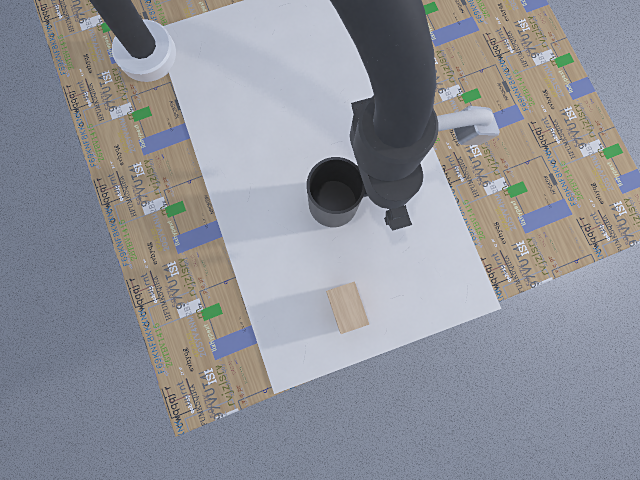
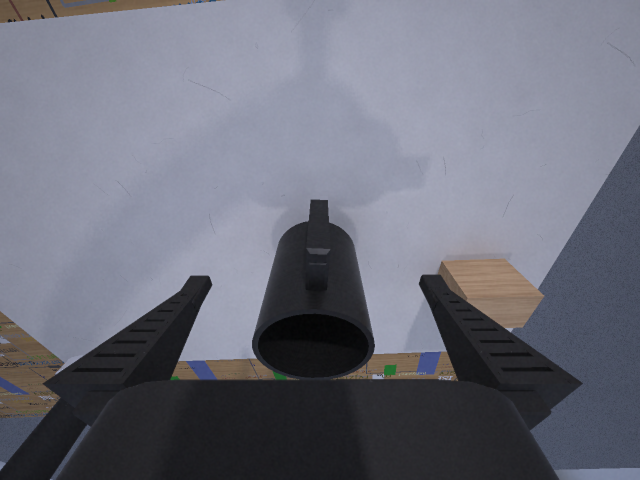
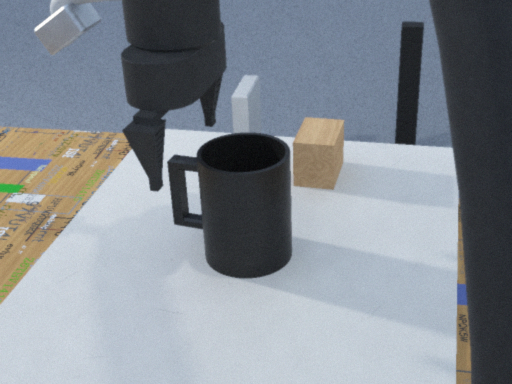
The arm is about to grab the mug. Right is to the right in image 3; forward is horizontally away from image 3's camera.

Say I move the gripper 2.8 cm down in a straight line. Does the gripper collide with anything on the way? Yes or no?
No
